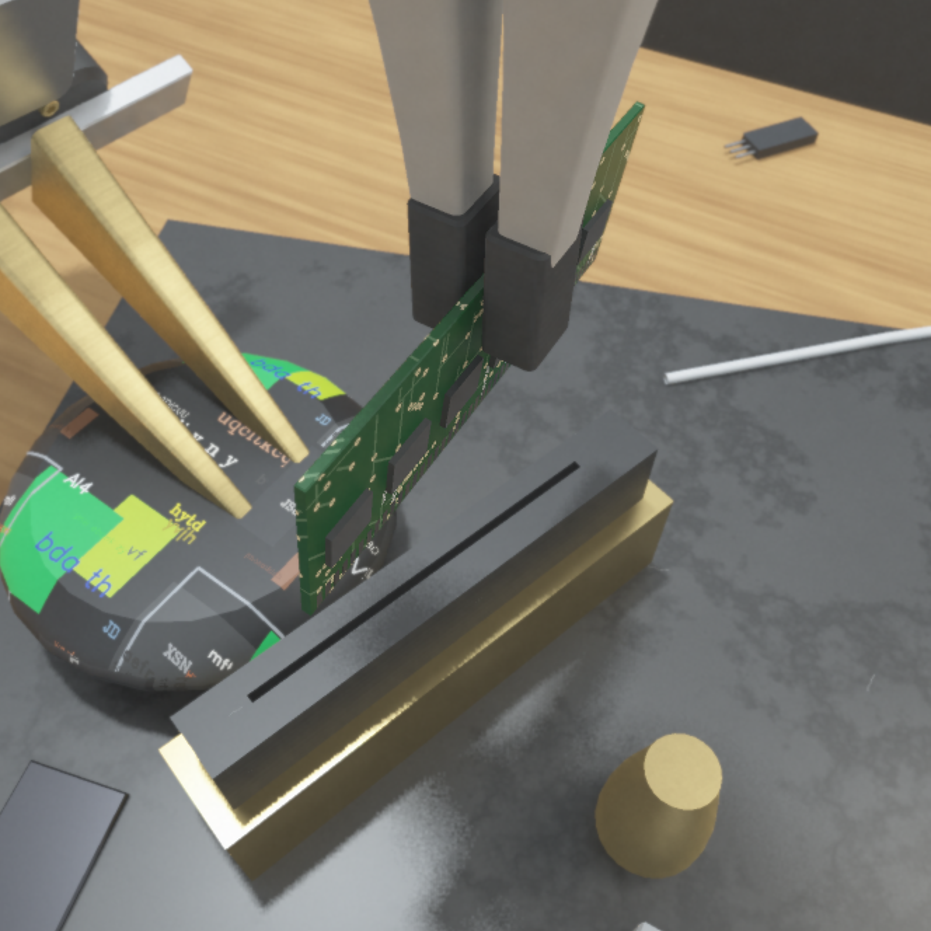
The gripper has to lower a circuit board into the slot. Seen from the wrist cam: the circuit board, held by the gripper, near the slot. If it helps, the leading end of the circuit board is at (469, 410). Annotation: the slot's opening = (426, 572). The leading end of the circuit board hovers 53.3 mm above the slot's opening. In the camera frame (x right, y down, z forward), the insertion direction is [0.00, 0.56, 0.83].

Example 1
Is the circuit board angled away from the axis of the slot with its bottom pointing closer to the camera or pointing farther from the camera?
Farther
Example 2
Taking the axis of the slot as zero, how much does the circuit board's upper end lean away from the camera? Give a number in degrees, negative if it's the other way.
-2
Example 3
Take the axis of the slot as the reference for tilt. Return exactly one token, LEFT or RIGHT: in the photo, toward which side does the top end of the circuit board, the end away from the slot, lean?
RIGHT
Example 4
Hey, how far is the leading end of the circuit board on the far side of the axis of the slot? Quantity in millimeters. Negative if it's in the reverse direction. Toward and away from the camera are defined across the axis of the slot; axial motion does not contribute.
0
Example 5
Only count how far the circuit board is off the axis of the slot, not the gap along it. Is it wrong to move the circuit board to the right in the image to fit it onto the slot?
Yes
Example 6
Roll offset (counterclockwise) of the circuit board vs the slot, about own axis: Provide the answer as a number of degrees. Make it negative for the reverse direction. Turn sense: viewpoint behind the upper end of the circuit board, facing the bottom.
+18
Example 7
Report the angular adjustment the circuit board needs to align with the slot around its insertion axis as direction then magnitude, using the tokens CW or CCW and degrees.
CW 18
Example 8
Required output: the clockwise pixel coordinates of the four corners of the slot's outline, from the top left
(253, 690), (569, 464), (575, 470), (259, 697)
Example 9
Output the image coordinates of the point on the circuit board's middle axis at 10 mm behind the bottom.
(477, 371)
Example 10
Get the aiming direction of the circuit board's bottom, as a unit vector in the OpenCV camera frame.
[-0.11, 0.52, 0.85]
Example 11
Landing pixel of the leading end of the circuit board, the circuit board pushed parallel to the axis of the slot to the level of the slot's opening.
(464, 573)
